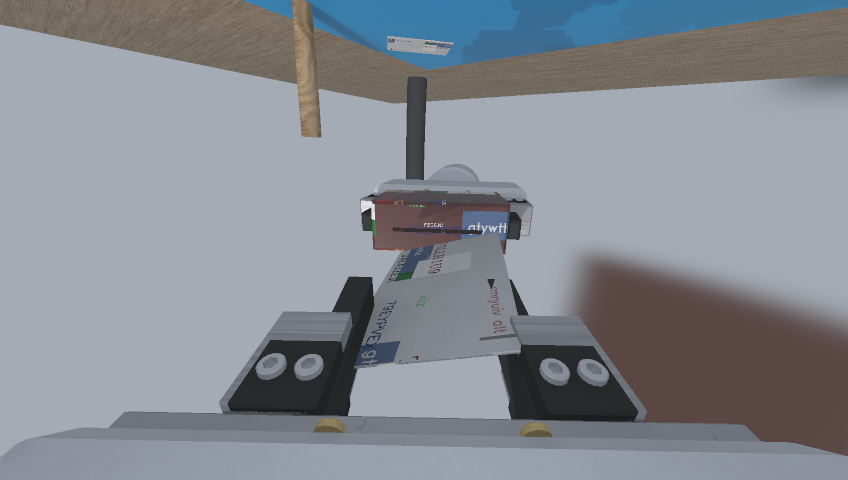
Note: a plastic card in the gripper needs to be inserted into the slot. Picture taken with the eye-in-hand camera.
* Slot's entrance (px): (437, 230)
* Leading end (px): (447, 242)
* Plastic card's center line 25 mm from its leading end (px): (443, 262)
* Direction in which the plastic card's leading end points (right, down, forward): [0.16, -0.35, 0.92]
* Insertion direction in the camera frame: [0.08, -0.30, 0.95]
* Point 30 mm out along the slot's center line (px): (435, 246)
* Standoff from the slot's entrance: 0.0225 m
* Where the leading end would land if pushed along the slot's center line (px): (447, 231)
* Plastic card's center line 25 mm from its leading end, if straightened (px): (447, 260)
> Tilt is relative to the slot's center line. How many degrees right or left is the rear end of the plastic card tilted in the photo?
5° left.
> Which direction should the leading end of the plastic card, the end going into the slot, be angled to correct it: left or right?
left
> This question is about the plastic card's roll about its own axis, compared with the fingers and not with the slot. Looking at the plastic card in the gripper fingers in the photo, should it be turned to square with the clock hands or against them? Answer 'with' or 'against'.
with
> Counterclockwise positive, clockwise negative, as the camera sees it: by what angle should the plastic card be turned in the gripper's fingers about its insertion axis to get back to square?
-16°
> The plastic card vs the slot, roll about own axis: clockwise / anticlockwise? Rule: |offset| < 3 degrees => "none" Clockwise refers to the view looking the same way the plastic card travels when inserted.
Anticlockwise
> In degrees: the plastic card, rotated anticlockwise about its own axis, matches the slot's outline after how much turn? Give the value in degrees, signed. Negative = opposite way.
-16
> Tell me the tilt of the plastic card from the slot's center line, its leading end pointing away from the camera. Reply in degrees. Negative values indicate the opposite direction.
-3
